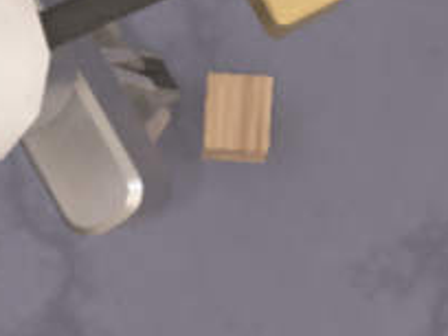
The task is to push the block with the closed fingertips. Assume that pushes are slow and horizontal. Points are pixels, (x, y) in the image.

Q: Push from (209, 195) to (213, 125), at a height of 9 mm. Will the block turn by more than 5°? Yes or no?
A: Yes
